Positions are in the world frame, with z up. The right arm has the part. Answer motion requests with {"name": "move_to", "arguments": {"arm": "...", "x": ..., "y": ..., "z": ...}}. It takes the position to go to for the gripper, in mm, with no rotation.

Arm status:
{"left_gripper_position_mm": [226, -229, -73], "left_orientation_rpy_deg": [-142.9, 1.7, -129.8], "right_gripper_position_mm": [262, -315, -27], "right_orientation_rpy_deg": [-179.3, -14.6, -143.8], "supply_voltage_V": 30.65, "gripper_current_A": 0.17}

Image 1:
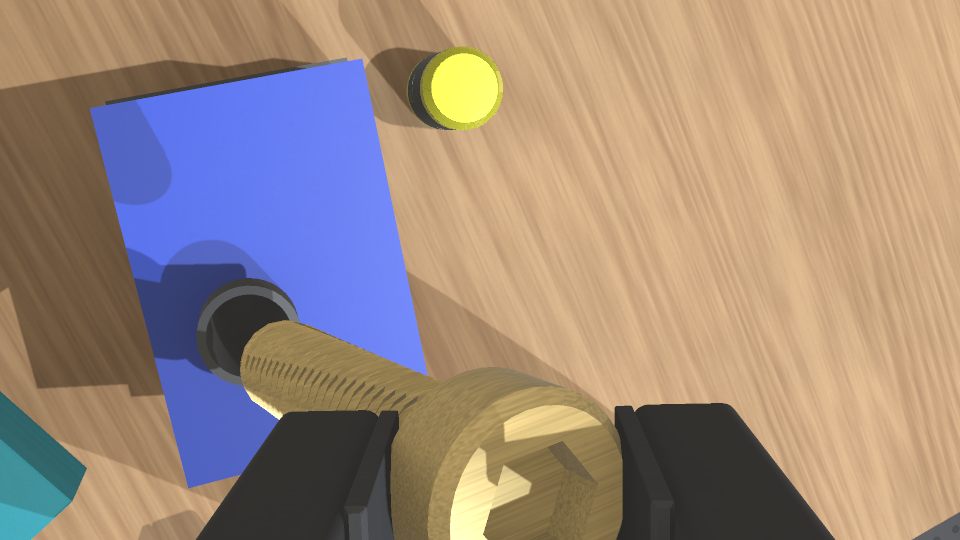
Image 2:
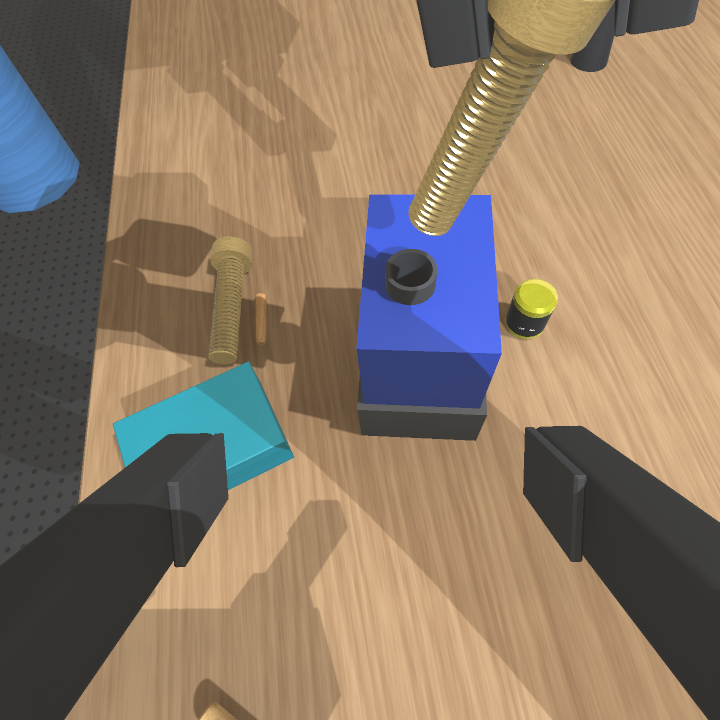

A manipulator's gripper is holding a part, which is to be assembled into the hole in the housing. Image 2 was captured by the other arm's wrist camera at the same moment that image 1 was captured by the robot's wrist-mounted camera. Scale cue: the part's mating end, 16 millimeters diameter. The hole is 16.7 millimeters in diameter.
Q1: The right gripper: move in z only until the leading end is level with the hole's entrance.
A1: {"name": "move_to", "arguments": {"arm": "right", "x": 262, "y": -315, "z": -55}}
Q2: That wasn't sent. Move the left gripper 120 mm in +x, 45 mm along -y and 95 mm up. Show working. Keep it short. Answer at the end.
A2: Now at [226, -229, -73]
Move by [120, -45, 95]
x: 226 + 120 = 346
y: -229 - 45 = -274
z: -73 + 95 = 22
=> {"name": "move_to", "arguments": {"arm": "left", "x": 346, "y": -274, "z": 22}}
